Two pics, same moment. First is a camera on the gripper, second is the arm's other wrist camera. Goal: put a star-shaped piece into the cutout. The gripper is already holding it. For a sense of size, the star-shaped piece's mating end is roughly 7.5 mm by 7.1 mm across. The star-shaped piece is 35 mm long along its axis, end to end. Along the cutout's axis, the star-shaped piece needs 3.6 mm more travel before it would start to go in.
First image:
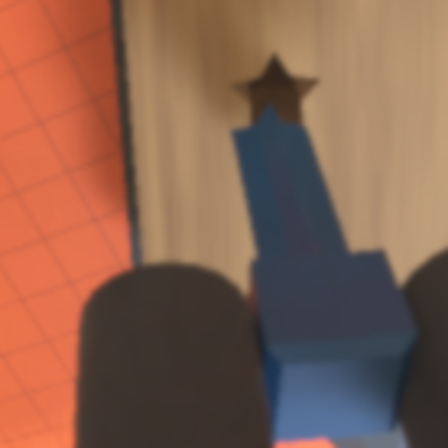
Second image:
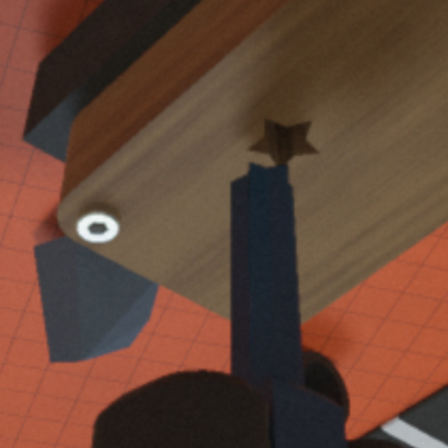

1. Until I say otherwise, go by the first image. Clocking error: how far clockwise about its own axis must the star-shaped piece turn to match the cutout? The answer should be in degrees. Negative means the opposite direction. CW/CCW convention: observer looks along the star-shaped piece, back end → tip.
-3
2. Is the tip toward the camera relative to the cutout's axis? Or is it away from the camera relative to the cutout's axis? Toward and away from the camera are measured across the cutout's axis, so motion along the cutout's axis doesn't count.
Away
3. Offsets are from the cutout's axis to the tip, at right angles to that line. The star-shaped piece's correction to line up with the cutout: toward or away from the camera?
Toward
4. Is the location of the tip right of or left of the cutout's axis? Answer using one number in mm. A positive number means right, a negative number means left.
-1
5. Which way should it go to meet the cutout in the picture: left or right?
Right
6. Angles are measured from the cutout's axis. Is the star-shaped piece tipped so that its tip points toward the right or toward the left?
Its tip points toward the left.
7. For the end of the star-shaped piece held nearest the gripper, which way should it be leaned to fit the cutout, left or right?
left
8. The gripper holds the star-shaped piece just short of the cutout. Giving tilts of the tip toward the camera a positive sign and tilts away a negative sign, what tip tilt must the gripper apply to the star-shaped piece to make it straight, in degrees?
-8°
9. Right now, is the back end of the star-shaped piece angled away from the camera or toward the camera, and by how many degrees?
Away from the camera, 8 degrees
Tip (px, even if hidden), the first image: (267, 136)
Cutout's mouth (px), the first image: (275, 96)
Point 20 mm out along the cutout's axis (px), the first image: (291, 186)
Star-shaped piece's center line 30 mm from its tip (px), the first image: (324, 349)
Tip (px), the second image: (263, 175)
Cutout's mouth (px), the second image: (284, 142)
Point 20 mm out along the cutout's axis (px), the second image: (299, 295)
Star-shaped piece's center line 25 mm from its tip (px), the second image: (270, 409)
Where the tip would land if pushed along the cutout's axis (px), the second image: (262, 151)
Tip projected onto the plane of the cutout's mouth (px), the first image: (265, 121)
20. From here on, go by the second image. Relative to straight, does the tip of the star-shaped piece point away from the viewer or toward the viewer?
toward
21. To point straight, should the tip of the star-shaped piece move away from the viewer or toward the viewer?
away
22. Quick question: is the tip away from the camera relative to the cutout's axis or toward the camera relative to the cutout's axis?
Away
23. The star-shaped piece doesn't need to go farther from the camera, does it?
No, it doesn't.
